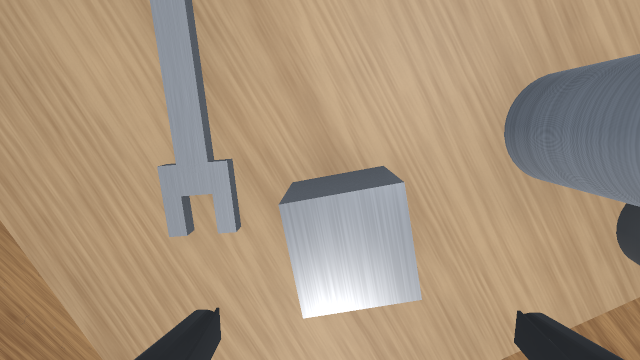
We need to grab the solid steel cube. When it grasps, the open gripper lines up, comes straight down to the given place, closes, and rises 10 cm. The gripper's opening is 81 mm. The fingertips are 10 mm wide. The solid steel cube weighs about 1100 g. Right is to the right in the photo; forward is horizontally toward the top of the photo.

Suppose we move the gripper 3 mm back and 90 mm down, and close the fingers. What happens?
It's held firmly, and lifts cleanly.

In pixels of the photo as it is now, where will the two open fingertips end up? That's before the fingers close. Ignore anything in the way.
(272, 230) and (421, 230)
